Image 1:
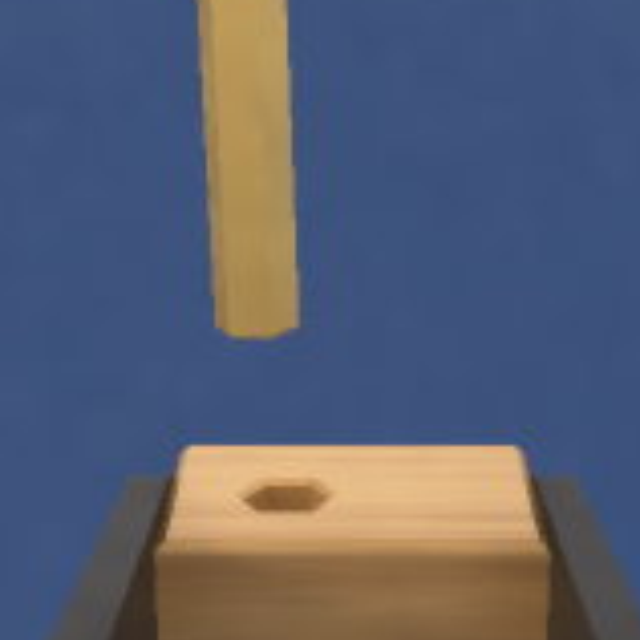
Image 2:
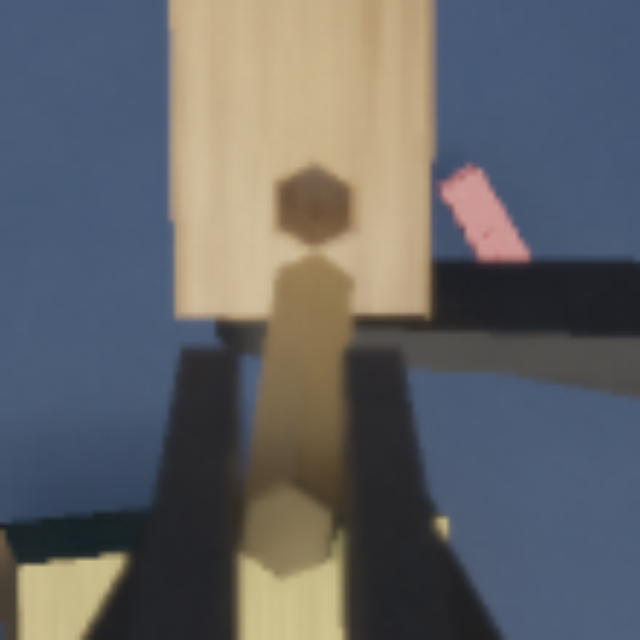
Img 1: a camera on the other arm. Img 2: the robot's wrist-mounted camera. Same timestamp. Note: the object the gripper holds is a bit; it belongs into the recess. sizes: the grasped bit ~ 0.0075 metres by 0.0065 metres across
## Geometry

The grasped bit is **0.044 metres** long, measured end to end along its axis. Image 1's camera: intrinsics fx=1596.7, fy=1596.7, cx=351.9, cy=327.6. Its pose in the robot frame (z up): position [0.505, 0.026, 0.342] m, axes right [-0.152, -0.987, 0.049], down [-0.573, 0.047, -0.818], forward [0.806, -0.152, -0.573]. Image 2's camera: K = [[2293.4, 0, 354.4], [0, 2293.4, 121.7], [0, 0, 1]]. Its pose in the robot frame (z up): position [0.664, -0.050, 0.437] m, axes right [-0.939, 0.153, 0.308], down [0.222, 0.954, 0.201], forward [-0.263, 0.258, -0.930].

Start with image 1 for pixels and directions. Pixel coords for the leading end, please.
[257, 330]
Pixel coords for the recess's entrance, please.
[286, 494]
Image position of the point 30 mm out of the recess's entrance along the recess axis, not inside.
[282, 172]
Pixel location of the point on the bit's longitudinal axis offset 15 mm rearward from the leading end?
[249, 162]
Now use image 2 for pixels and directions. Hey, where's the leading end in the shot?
[312, 291]
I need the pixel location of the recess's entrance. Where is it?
[314, 208]
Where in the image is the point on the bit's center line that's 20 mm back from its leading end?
[302, 386]
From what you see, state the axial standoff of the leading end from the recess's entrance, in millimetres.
15.8
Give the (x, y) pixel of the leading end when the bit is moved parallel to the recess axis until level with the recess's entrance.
[315, 233]
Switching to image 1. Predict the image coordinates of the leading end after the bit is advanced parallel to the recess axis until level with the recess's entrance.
[260, 494]
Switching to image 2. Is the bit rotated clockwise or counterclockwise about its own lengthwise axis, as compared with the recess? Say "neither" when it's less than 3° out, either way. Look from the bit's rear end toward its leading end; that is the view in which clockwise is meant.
Clockwise
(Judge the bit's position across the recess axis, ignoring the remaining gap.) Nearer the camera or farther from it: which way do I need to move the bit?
Nearer the camera.
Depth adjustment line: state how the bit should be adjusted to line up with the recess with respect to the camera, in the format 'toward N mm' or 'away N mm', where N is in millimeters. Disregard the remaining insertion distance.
toward 2.4 mm
